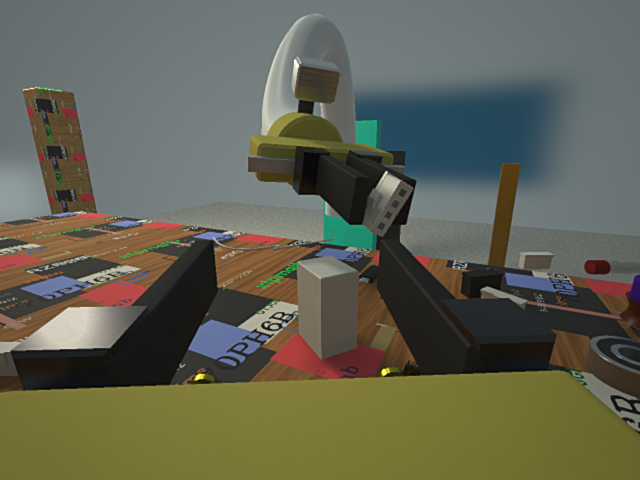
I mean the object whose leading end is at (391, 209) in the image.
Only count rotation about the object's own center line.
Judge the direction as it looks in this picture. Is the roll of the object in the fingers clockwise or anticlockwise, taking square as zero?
Clockwise
